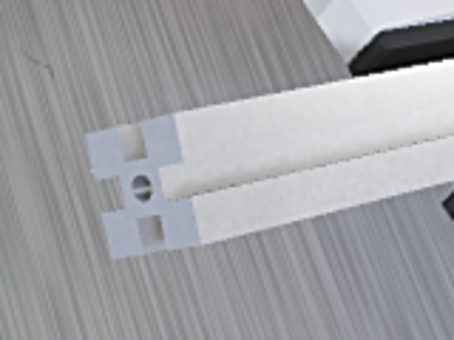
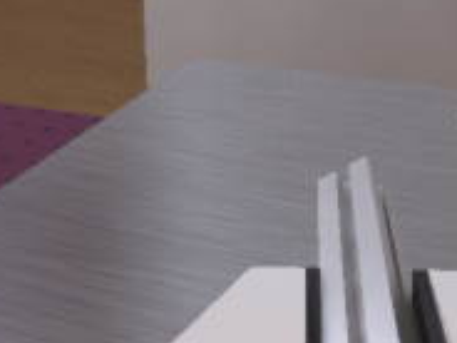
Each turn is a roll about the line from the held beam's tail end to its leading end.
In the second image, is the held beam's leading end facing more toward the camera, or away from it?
Away
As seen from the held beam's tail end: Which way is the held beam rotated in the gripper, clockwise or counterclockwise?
Counterclockwise
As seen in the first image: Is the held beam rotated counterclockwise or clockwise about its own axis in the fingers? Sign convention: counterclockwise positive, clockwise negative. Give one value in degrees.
-28
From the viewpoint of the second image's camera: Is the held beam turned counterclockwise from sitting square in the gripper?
Yes
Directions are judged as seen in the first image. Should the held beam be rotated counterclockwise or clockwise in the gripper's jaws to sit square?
Counterclockwise
